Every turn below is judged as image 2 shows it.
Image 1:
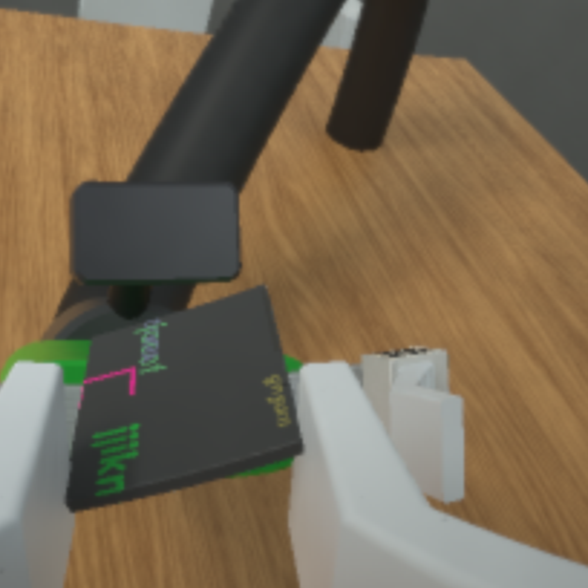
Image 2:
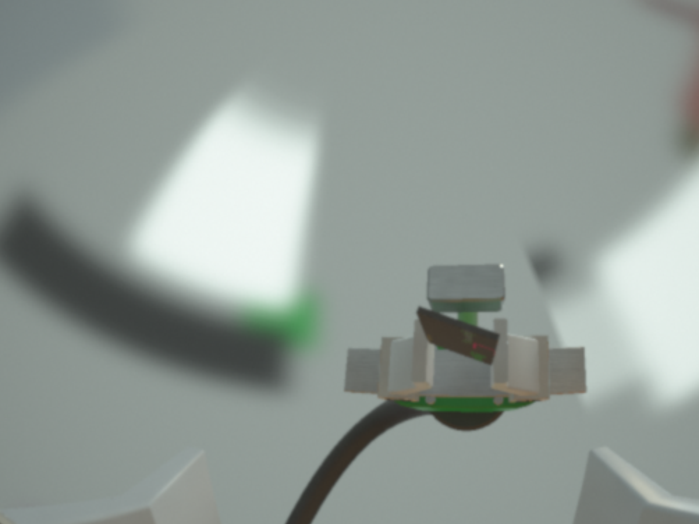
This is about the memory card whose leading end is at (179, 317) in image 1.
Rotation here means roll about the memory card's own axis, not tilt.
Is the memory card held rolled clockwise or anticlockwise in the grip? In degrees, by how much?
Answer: clockwise, 20 degrees
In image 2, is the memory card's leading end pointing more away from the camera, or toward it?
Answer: toward
